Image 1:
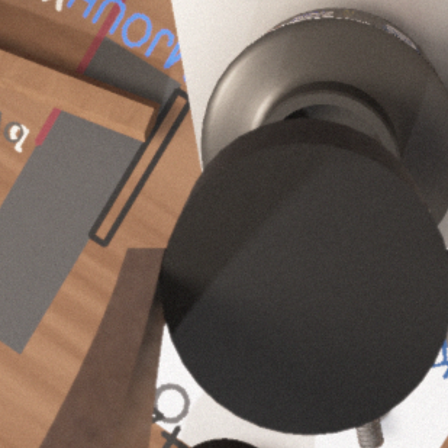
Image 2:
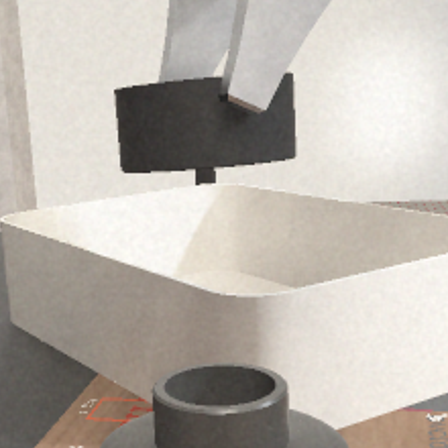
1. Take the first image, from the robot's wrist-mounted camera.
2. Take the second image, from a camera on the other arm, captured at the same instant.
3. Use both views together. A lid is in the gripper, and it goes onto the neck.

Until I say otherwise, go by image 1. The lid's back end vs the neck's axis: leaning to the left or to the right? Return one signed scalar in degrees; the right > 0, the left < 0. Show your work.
Leading end at (305, 244)
10 mm back along its center line: (305, 267)
If it were straight, that would be at (300, 266)
The difference has a component of 5.5 px to the right
At about 6.68 px/mm, that's 5.5 / 6.68 = 0.8 mm
Its back end leans asin(0.8 / 10) = 5° that way, so its leading end points to the left
Final answer: 5
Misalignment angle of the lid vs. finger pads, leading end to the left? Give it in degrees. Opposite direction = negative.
0
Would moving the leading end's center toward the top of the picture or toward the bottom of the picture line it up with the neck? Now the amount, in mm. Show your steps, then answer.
Leading end at (305, 244), neck at (324, 166)
Gap along the axis ≈ 55.5 mm
Pushed straight on, it lands at (324, 160)
Its miss has a component of 5.5 px toward the top of the picture
Scale that way ≈ 4.4 px/mm
Offset = 5.5 / 4.4 = 1.2 mm
Final answer: 1.2 mm down
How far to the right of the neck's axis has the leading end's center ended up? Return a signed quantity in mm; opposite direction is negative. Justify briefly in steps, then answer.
Leading end at (305, 244), neck at (324, 166)
Gap along the axis ≈ 55.5 mm
Pushed straight on, it lands at (324, 160)
Its miss has a component of 0.1 px to the left
Scale that way ≈ 4.4 px/mm
Offset = 0.1 / 4.4 = 0.0 mm
Final answer: 0.0
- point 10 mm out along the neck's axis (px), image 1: (322, 177)
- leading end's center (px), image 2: (207, 164)
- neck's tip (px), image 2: (219, 384)
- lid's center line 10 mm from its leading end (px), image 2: (205, 120)
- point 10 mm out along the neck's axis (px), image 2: (218, 347)
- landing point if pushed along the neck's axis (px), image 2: (215, 385)
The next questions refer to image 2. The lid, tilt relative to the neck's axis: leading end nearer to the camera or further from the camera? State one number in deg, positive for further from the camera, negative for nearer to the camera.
-4
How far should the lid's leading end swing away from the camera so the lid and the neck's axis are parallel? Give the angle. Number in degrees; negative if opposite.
4
